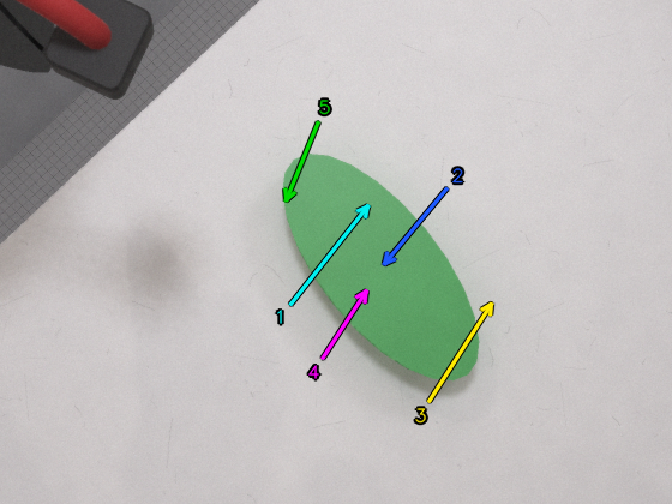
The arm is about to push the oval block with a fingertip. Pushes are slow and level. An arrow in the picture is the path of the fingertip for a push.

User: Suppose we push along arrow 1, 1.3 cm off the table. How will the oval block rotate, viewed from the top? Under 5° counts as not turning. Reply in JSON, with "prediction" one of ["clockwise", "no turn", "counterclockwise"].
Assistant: {"prediction": "clockwise"}

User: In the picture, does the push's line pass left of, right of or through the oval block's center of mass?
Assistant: Left of it

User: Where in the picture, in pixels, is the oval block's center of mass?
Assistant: (378, 268)

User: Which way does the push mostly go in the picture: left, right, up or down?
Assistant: up
